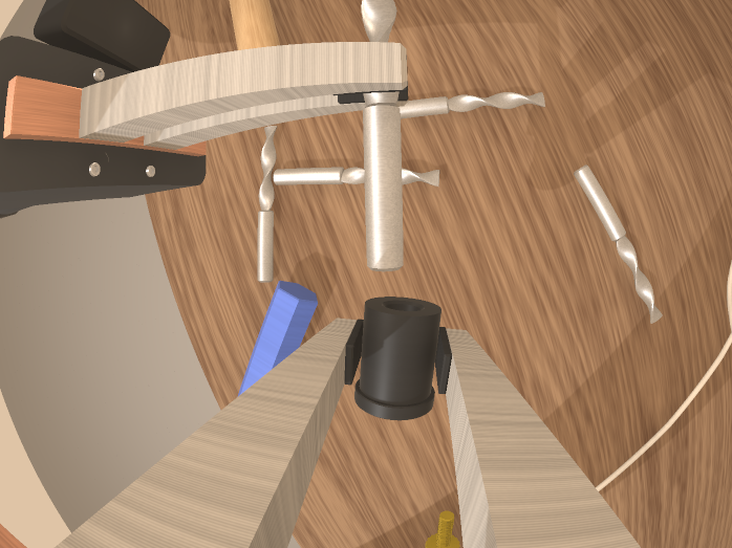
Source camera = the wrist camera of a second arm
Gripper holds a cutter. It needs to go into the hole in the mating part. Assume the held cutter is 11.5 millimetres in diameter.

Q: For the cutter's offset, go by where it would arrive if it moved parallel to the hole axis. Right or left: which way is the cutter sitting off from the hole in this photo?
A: left
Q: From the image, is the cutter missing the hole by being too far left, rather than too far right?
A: Yes
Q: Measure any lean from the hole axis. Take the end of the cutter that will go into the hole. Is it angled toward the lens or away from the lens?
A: Away from the lens
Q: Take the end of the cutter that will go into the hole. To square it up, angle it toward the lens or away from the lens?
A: Toward the lens
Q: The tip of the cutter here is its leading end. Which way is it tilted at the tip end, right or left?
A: right
